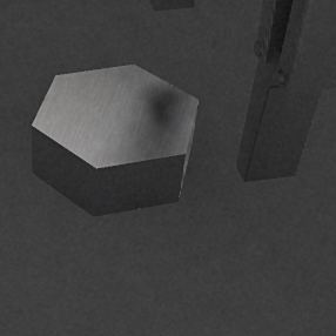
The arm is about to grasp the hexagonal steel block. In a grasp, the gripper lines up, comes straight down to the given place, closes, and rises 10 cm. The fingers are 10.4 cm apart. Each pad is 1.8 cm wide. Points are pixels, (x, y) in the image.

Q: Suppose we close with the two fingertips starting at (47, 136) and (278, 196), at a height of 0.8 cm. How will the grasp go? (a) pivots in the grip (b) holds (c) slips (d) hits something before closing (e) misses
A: d
